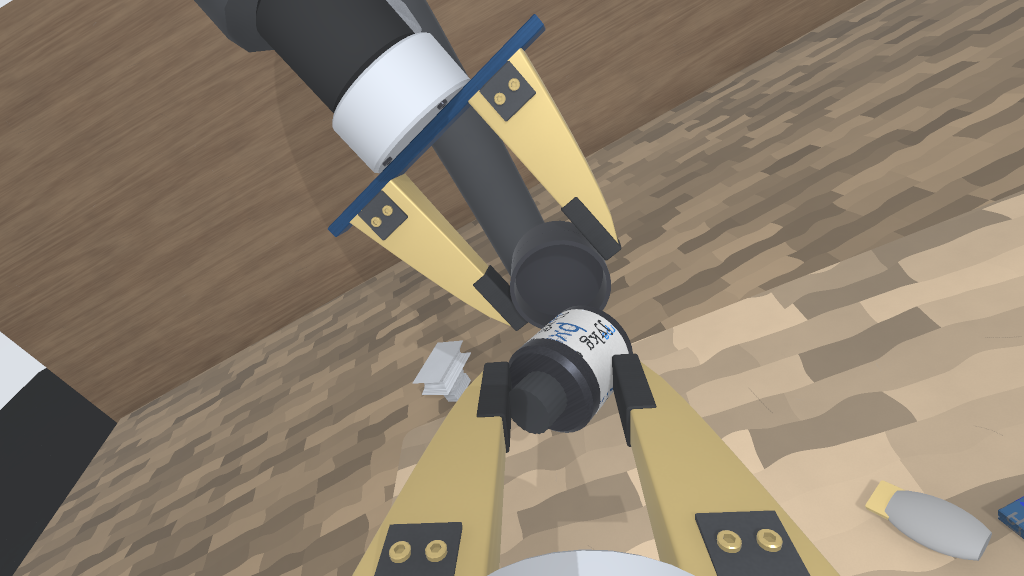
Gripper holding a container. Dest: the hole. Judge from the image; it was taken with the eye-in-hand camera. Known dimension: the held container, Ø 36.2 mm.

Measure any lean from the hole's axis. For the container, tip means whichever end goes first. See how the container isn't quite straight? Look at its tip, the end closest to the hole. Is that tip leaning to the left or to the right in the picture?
Right
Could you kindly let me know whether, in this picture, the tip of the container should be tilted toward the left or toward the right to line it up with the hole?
The tip should be tilted toward the left.
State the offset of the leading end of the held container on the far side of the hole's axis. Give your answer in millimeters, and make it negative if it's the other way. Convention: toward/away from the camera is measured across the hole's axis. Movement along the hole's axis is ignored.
13.4
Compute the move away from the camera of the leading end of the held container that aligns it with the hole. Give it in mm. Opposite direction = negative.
-13.4
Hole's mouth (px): [560, 287]
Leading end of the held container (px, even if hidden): [593, 343]
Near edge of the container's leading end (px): [588, 308]
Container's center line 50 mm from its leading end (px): [527, 411]
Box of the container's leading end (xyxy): [559, 308, 630, 377]
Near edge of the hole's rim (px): [552, 245]
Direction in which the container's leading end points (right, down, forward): [0.58, -0.38, 0.72]
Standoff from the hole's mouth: 30.2 mm
